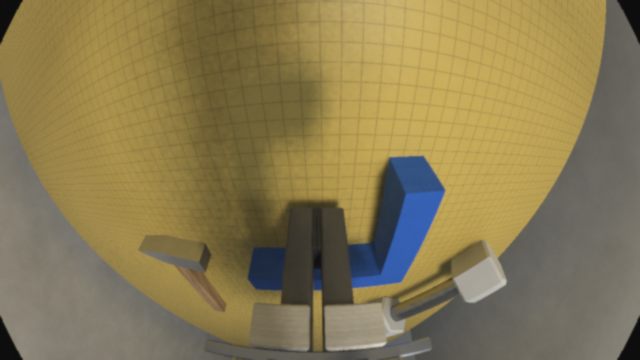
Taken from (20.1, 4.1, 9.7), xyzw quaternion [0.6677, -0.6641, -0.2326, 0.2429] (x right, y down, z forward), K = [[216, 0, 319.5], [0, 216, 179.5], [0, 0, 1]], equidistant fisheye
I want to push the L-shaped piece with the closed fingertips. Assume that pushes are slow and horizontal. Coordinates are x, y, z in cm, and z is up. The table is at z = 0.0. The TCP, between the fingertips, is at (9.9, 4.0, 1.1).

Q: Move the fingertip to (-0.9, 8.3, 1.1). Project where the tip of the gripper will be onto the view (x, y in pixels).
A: (275, 285)

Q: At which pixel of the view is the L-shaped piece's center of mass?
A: (353, 253)

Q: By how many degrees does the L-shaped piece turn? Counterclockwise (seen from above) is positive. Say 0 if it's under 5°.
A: 34

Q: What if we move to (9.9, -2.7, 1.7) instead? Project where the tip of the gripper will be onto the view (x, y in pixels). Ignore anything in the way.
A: (421, 223)
